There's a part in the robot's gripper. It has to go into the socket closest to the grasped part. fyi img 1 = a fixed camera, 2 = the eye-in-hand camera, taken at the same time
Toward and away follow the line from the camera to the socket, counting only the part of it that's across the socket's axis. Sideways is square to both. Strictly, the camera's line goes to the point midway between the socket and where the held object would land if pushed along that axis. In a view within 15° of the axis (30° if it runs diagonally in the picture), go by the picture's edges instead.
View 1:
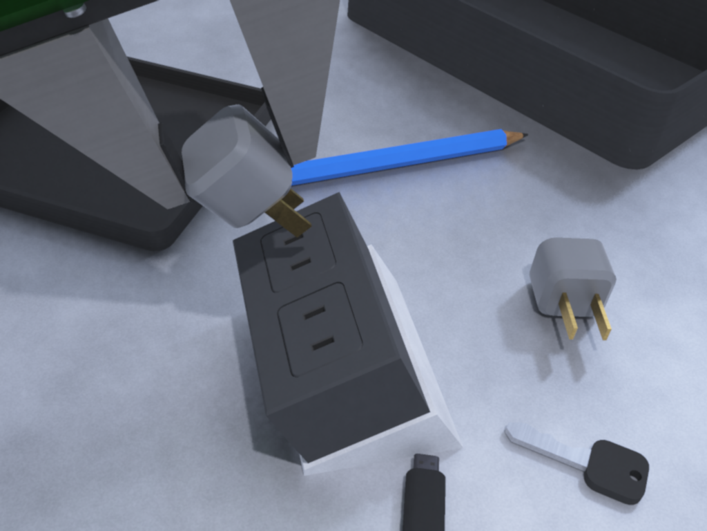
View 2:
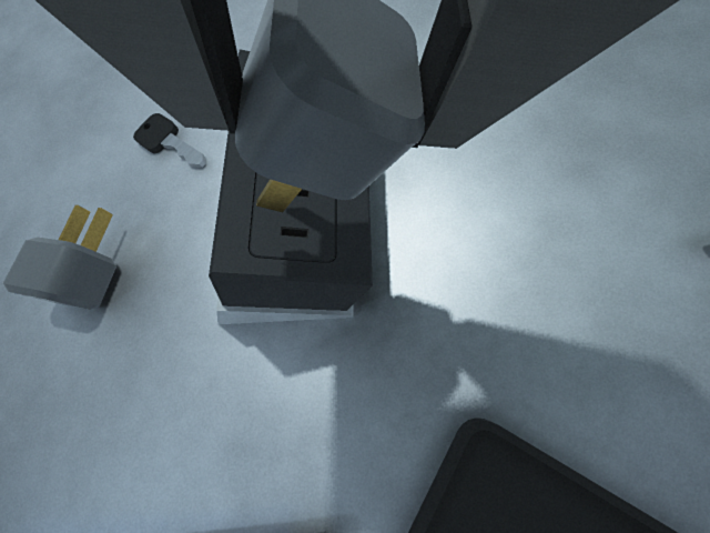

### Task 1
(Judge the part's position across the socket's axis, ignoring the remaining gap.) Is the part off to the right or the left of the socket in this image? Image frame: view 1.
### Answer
The right

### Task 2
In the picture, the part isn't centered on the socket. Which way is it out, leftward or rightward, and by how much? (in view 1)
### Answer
Rightward, 6.8 mm

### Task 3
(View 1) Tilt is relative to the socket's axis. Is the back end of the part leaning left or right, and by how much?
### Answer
Left, 17°

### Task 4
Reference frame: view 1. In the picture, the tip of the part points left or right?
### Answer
right

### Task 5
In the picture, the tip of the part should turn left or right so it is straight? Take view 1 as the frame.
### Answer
left
